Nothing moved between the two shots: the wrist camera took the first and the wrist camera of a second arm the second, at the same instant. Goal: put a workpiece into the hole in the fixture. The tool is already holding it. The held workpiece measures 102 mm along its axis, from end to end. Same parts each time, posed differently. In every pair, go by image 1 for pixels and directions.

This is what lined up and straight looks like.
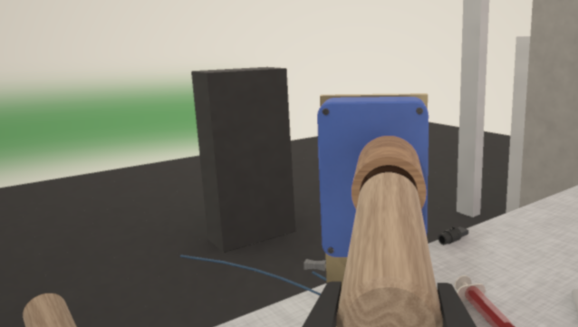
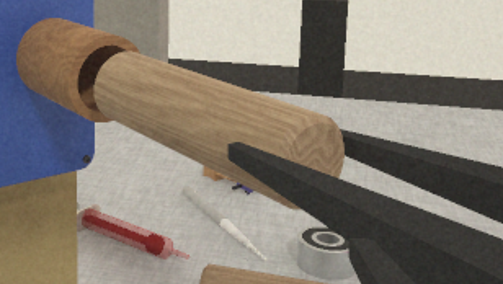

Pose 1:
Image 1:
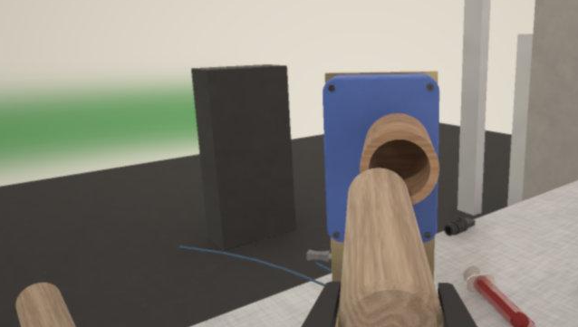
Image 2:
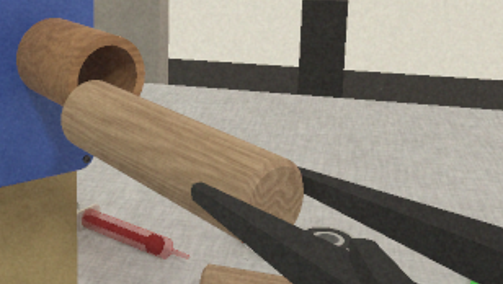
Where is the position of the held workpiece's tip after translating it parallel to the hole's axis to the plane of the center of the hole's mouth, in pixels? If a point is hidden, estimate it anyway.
[378, 194]

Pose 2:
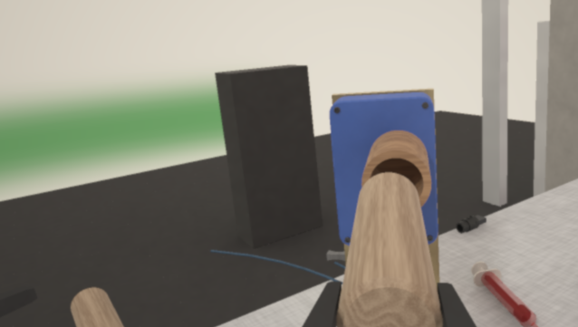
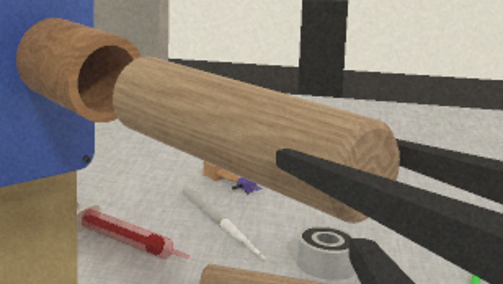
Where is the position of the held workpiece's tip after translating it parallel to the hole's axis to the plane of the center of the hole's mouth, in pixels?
[390, 181]

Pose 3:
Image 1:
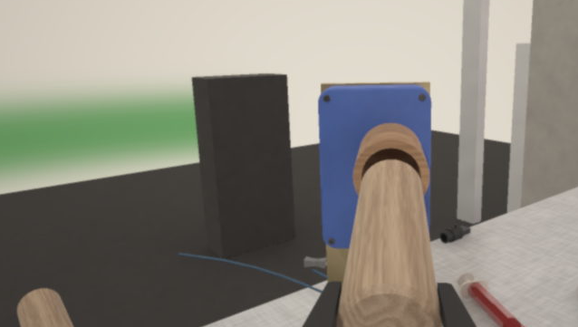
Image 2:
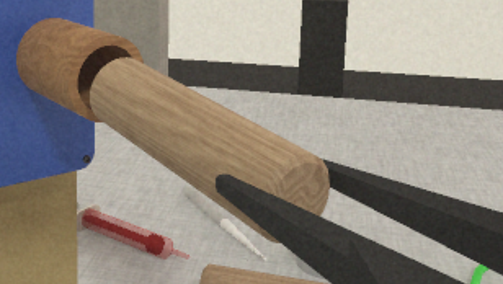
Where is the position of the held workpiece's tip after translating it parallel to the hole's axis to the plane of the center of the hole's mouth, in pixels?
[391, 182]

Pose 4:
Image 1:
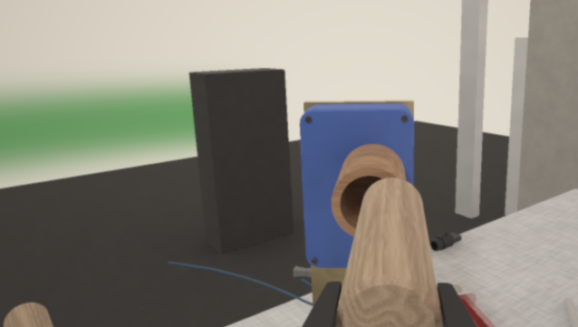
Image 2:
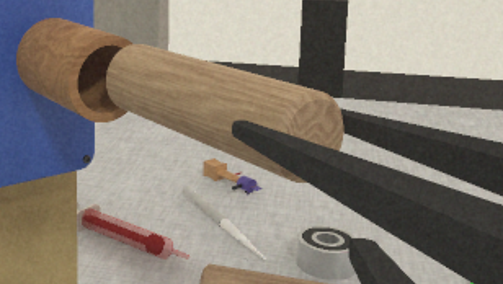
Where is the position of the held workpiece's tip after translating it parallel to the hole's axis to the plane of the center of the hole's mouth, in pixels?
[392, 203]
